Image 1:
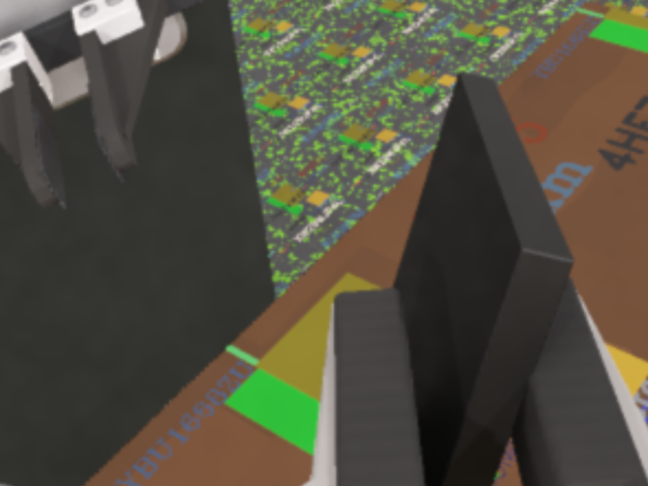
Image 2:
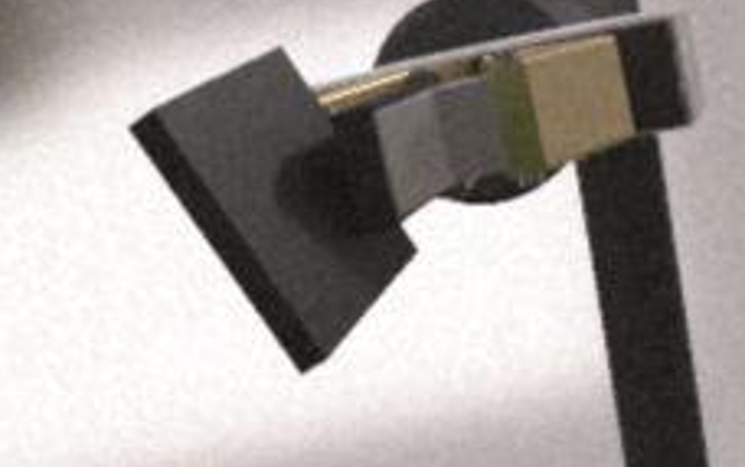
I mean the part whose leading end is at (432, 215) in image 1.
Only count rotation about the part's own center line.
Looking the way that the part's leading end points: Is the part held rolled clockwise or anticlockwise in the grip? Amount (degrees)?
Clockwise, 20 degrees
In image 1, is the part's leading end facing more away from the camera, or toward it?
Away
